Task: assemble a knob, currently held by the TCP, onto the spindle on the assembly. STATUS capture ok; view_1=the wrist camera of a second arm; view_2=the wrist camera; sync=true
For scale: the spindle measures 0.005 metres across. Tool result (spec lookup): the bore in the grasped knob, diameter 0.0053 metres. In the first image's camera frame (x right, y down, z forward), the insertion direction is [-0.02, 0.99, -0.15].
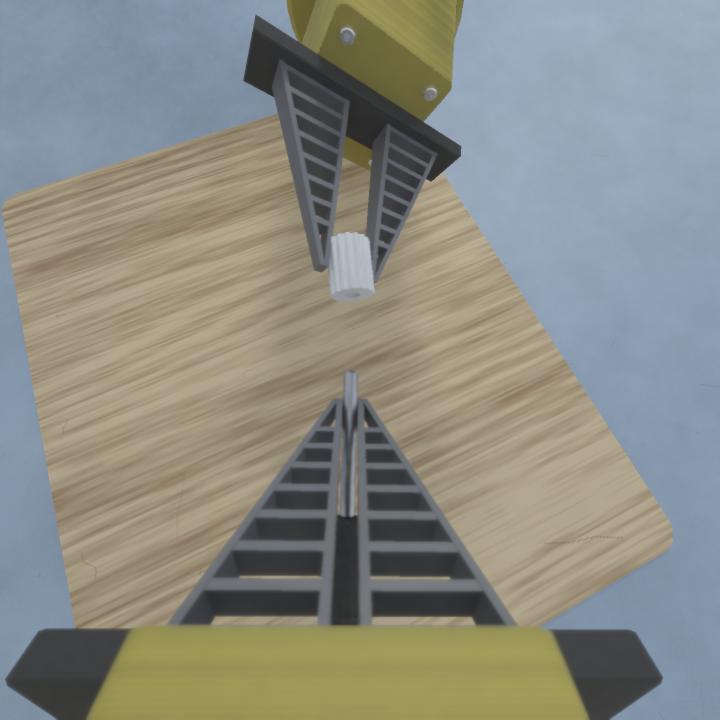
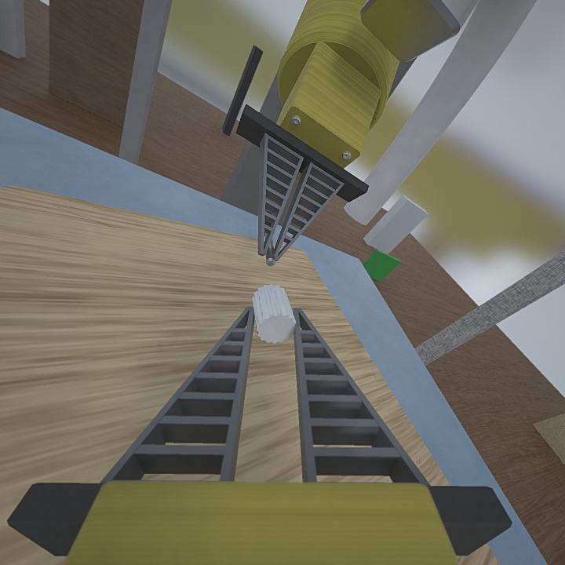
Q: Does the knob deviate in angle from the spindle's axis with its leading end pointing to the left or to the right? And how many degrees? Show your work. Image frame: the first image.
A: Leading end at (352, 295)
10 mm back along its center line: (350, 268)
If it were straight, that would be at (353, 268)
The difference has a component of 3.2 px to the left
At about 2.79 px/mm, that's 3.2 / 2.79 = 1.1 mm
Its tail end leans asin(1.1 / 10) = 6° that way, so its leading end points to the right
=> 6° right
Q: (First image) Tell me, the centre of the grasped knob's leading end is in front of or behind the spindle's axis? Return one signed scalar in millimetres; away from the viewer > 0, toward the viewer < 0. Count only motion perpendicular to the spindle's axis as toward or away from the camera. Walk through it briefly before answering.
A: The first image: leading end at (352, 295), spindle at (350, 370)
The second image: leading end at (269, 298), spindle at (270, 263)
Let g be the gap along the axis, d the offset away from the first image's camera, and s the offset to the right in the first image
s ≈ 0.0 mm
In the first image it looks 26.6 mm out along the axis: 0.99 g - 0.11 d = 26.6
In the second image it looks 15.5 mm out along the axis: 0.48 g + 0.74 d - 0.47 s = 15.5
Solving: g = 27.2 mm, d = 3.3 mm
=> 3.3
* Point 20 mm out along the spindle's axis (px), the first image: (352, 312)
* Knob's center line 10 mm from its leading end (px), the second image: (273, 312)
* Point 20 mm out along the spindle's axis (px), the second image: (272, 283)
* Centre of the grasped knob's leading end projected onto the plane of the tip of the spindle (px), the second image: (267, 268)
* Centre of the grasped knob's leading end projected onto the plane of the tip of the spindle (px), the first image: (350, 371)
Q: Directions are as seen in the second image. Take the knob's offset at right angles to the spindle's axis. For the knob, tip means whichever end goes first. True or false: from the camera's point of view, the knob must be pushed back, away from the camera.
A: False
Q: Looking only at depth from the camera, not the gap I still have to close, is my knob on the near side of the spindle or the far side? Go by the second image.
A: It's on the far side.
